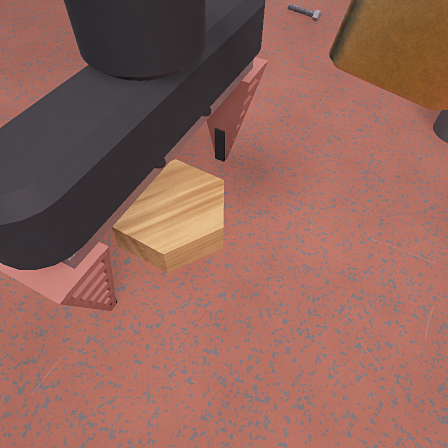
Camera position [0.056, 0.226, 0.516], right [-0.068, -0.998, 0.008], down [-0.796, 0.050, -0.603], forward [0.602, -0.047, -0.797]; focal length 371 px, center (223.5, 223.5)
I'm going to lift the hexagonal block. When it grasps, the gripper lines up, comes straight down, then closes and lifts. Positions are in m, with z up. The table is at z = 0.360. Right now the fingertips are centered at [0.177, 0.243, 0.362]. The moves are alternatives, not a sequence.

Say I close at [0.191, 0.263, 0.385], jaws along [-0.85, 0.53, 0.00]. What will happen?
The fingers miss it, and close on air.

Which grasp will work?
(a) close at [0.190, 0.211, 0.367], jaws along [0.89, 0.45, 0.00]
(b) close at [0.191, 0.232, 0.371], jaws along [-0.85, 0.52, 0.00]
(b)

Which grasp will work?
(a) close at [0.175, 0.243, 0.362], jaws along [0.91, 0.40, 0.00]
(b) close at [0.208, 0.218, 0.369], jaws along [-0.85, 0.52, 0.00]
(a)

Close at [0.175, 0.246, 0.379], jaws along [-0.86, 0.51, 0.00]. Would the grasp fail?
Yes.

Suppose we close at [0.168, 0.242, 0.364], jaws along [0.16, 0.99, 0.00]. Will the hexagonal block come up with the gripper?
Yes

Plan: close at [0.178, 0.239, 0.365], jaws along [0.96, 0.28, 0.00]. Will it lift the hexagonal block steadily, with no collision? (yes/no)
yes
